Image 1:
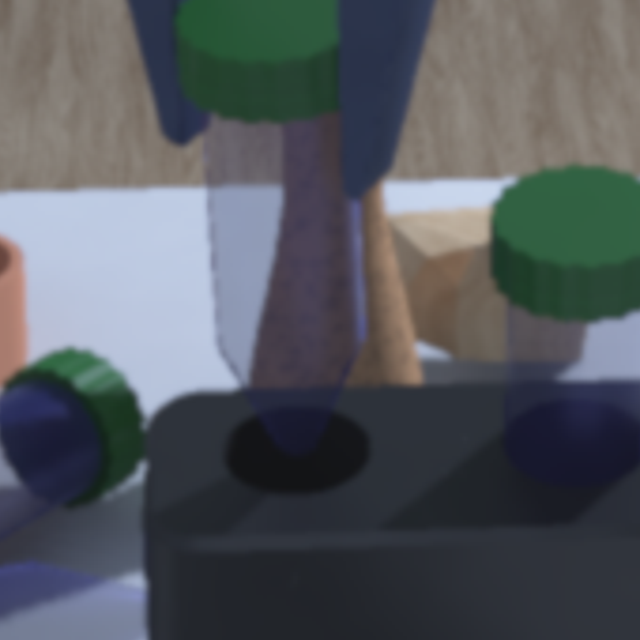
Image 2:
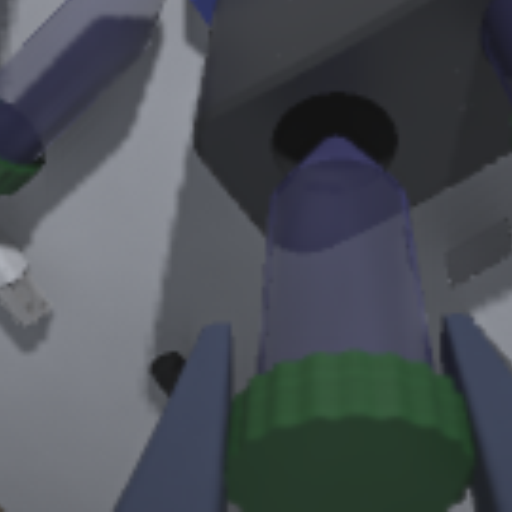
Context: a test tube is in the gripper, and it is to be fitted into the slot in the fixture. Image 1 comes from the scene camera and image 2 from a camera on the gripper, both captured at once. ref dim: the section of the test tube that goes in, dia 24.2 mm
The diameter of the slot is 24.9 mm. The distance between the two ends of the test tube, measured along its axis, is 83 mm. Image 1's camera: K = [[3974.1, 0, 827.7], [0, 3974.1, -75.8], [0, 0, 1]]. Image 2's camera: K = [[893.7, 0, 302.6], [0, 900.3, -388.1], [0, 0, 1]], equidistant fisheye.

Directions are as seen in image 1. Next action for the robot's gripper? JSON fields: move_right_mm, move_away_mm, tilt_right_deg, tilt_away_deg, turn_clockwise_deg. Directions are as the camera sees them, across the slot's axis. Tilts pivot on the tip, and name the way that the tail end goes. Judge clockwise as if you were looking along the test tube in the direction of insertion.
{"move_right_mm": -0.1, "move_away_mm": 0.2, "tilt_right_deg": 2, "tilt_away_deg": -1, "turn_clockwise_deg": 0}
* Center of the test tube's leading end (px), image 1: (297, 444)
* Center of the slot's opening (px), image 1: (296, 450)
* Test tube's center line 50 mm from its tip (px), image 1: (282, 190)
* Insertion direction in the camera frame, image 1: [-0.05, 0.87, 0.49]
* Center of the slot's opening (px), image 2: (334, 145)
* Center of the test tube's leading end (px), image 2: (336, 149)
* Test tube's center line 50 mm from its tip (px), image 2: (342, 319)
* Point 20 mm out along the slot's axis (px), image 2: (341, 202)
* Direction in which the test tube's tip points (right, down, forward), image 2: [0.01, 0.02, 1.00]
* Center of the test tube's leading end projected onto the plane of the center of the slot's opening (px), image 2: (335, 145)
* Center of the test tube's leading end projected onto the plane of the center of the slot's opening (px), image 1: (297, 450)
